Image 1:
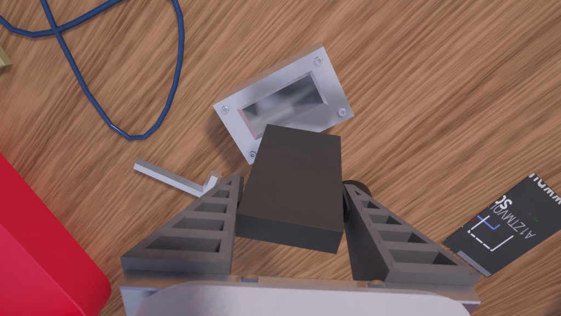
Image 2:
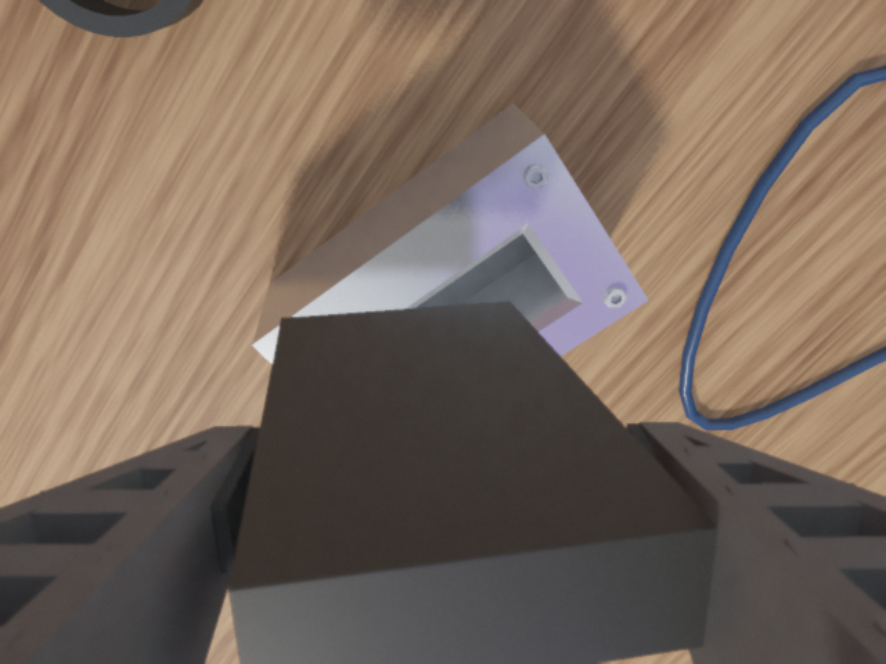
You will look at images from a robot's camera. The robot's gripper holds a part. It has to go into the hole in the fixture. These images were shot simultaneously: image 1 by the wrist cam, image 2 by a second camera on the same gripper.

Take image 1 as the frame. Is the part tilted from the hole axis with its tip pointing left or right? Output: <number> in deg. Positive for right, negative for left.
+4

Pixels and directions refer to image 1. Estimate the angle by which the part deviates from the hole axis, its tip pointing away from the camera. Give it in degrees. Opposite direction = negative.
-10

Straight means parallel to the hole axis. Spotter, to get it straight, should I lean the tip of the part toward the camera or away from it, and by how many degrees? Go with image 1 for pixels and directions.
Away from the camera, 10°

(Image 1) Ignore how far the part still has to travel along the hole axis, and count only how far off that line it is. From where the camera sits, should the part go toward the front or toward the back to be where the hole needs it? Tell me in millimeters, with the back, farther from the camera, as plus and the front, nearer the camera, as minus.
-11.2 mm

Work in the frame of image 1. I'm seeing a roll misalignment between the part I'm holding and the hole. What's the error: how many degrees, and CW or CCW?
35° CW

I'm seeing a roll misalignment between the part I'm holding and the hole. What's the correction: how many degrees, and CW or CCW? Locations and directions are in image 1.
35° CCW

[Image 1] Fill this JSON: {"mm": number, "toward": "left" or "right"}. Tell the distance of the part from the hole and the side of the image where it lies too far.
{"mm": 12.0, "toward": "right"}

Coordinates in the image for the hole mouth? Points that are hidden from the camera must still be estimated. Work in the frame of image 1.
(282, 107)

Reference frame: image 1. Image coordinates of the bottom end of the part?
(301, 139)

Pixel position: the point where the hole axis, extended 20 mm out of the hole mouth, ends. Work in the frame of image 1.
(280, 117)

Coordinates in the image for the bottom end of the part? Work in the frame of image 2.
(400, 343)

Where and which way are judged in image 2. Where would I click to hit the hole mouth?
(458, 330)

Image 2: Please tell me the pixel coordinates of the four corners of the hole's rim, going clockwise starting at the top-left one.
(347, 359), (524, 237), (570, 301), (399, 413)

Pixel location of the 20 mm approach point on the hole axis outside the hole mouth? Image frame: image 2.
(471, 383)

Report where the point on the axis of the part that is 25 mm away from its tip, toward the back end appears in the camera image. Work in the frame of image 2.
(418, 404)

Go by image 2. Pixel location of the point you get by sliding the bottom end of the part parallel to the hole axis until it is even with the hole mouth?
(394, 290)

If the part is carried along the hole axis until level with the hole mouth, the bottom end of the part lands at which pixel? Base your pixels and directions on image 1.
(301, 126)
